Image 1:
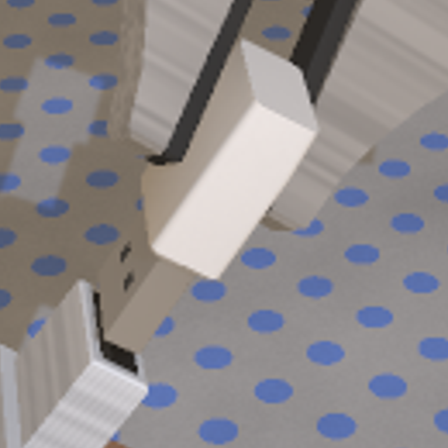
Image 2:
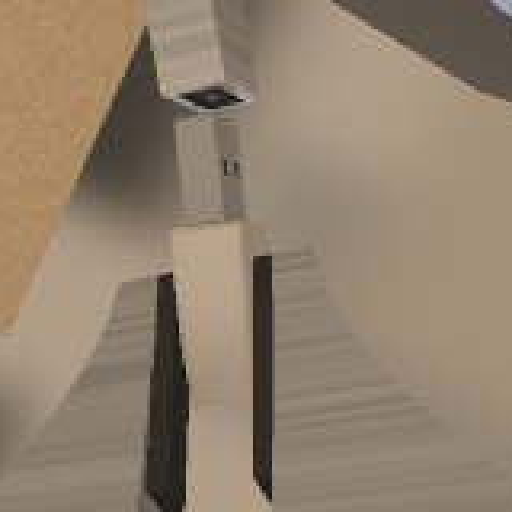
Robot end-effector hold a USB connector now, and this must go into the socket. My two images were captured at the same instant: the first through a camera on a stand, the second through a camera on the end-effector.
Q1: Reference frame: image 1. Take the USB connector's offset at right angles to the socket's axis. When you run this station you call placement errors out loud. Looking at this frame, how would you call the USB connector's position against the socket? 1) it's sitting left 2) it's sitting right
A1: 1

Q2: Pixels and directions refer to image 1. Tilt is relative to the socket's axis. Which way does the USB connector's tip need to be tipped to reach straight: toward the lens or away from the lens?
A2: Toward the lens, by 2°.

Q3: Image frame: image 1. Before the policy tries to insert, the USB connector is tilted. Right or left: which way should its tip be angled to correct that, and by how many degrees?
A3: Left, 3 degrees

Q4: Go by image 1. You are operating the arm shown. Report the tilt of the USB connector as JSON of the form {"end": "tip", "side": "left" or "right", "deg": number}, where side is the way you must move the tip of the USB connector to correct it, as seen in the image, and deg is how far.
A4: {"end": "tip", "side": "left", "deg": 3}

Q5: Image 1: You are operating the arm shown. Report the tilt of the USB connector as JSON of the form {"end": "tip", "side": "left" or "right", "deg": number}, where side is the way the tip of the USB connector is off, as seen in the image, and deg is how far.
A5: {"end": "tip", "side": "right", "deg": 3}
